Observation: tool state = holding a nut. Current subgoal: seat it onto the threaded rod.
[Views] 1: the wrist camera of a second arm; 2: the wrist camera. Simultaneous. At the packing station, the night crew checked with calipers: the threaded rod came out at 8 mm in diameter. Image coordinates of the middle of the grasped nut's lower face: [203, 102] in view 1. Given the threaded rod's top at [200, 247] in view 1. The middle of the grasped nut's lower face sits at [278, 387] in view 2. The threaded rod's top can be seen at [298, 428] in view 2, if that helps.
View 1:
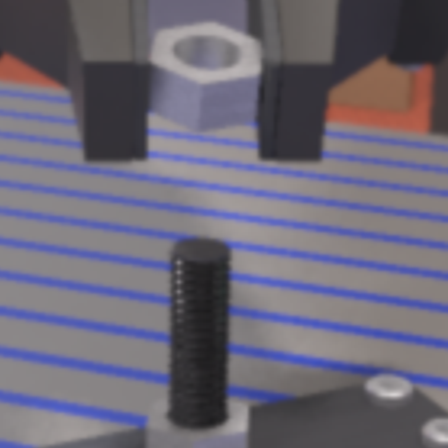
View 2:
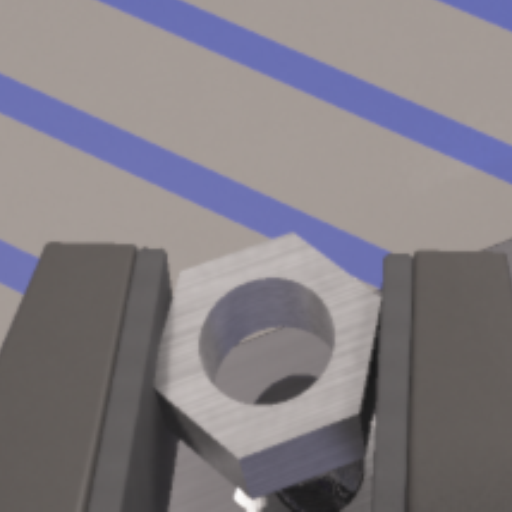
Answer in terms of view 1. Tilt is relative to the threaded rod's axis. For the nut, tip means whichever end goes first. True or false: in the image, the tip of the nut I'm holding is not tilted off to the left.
False
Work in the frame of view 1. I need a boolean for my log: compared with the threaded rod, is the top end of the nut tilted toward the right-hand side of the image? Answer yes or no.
yes
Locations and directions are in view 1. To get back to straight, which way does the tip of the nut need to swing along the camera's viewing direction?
Toward the camera
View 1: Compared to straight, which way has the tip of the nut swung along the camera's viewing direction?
Away from the camera
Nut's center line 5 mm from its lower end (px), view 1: [206, 65]
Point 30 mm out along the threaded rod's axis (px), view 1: [204, 7]
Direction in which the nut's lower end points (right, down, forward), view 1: [-0.09, 0.76, 0.64]
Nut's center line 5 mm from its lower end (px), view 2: [270, 353]
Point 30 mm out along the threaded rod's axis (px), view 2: [262, 356]
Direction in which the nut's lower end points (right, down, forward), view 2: [0.03, 0.66, 0.75]
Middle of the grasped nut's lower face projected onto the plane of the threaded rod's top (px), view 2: [298, 428]
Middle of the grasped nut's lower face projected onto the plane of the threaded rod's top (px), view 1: [201, 247]
